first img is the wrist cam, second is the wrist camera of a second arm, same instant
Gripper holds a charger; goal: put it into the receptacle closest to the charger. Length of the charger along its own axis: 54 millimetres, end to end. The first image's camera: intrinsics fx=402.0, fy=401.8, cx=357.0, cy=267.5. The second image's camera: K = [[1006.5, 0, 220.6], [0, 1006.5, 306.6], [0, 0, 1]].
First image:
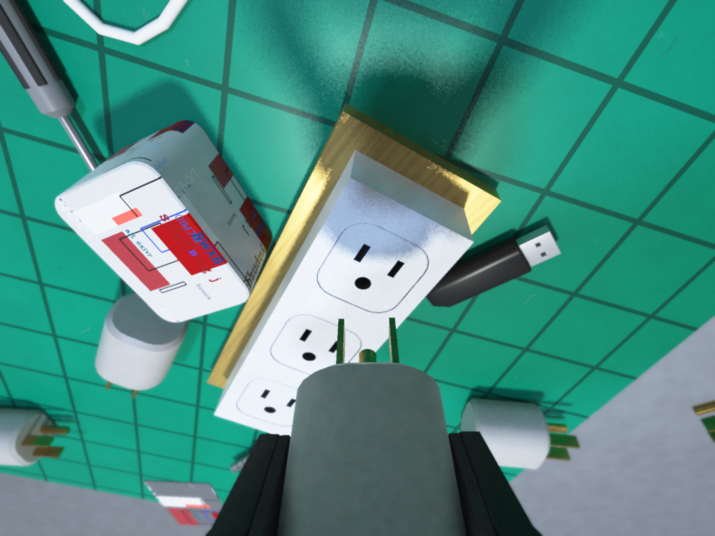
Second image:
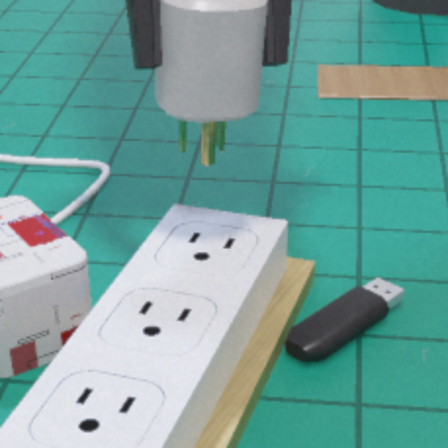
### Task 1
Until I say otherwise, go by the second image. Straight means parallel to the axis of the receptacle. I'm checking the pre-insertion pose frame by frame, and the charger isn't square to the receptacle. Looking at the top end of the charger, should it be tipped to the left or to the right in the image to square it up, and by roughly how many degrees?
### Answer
To the left, about 4°
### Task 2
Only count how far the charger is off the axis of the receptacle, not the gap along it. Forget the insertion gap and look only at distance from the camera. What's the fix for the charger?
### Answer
Move it toward the camera.
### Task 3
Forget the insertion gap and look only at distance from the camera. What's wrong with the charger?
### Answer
Too far from the camera.
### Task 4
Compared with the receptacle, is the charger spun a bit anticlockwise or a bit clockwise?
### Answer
anticlockwise
